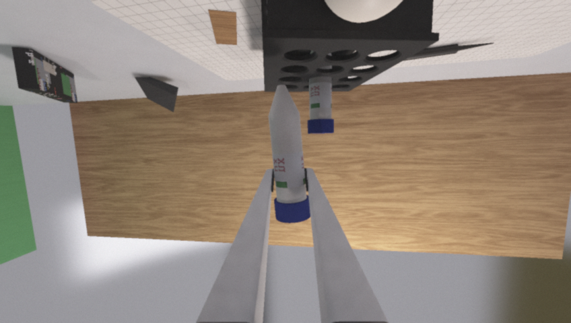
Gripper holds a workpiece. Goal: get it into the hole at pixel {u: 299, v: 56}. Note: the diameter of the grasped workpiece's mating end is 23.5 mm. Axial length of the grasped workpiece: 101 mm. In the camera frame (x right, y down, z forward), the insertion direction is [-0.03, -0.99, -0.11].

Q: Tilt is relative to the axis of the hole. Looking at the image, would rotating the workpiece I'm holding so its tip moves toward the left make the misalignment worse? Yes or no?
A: Yes
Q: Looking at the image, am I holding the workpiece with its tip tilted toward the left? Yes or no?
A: Yes
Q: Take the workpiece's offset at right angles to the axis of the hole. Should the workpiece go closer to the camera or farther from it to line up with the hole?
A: Farther
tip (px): (281, 85)
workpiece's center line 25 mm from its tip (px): (284, 119)
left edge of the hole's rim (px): (283, 57)
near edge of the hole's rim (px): (300, 50)
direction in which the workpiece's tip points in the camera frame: [-0.09, -0.99, -0.11]
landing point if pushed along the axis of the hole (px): (280, 55)
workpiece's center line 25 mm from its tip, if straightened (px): (282, 119)
